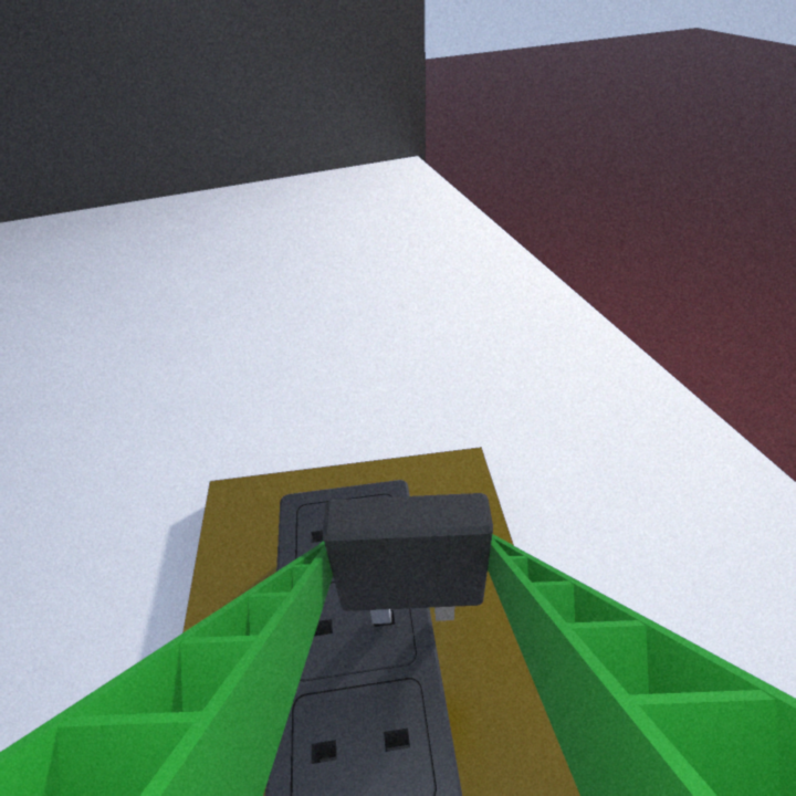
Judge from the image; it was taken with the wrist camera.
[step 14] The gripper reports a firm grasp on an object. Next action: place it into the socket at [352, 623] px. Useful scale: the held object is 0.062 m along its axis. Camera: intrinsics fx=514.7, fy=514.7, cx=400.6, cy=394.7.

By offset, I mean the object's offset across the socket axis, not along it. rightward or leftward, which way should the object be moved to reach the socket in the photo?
leftward

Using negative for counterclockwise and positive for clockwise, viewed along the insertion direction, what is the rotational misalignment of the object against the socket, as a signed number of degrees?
+6.1°

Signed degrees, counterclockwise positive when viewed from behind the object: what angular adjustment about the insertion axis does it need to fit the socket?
+6.1

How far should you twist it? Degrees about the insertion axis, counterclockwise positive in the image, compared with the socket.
+6.1
